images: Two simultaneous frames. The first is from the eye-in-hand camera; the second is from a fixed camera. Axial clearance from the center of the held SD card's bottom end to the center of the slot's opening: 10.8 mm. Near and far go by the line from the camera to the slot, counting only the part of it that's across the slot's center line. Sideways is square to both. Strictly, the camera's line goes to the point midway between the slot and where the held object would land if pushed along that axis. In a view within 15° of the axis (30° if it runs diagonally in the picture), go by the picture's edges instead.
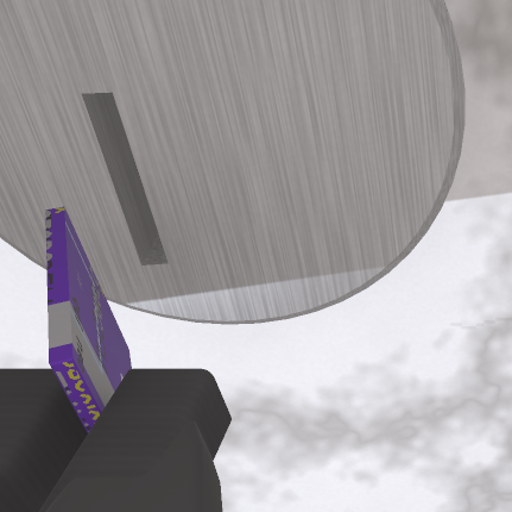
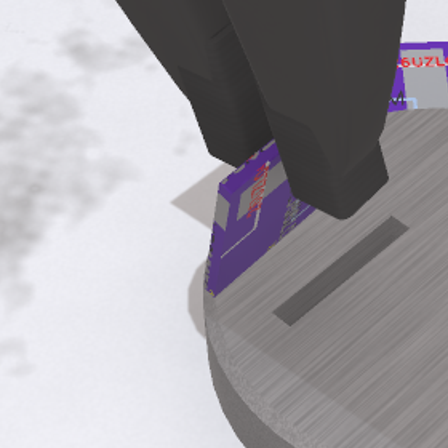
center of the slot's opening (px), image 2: x=342, y=269
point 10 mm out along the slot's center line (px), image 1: x=108, y=215

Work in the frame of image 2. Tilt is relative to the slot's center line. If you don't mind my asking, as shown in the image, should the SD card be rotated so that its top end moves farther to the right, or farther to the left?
Its top end should move 7° farther to the left.

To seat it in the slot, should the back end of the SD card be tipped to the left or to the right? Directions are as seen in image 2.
left
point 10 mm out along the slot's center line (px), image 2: x=342, y=225
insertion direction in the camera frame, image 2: [-0.04, 0.71, 0.71]
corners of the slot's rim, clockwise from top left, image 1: x=81, y=93, x=112, y=92, x=168, y=263, x=141, y=265

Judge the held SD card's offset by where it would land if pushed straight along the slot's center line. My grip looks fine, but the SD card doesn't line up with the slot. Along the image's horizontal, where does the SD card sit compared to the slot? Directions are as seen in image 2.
To the left of it.

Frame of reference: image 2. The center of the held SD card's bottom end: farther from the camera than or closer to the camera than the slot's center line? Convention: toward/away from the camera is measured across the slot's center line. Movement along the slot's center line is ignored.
closer

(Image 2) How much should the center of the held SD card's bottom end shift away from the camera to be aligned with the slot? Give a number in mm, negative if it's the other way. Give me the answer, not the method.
+3.1
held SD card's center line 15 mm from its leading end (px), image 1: x=96, y=350

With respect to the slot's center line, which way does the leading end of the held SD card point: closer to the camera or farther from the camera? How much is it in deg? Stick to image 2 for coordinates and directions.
15 degrees farther
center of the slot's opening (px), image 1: x=128, y=184
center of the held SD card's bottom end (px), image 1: x=90, y=284
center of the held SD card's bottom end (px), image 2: x=270, y=239
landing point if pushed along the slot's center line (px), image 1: x=111, y=247
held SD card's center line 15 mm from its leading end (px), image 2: x=281, y=191
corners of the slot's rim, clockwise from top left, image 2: x=271, y=312, x=391, y=215, x=409, y=228, x=290, y=326

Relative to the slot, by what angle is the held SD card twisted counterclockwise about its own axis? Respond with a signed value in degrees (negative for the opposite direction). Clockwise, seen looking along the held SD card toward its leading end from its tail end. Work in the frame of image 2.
+1
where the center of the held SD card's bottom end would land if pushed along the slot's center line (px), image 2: x=272, y=287
